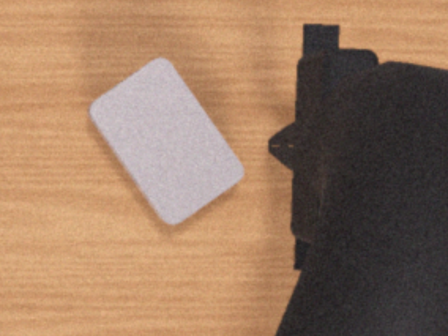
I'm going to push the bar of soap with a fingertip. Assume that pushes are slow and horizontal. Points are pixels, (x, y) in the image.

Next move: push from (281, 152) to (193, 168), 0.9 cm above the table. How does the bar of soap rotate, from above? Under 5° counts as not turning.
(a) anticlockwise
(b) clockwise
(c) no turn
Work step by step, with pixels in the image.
In the image, it goes mostly left.
The center of mass is at (164, 140).
The push's line passes below the center of mass.
Pushing left, below the center of mass, turns it clockwise.
Answer: b
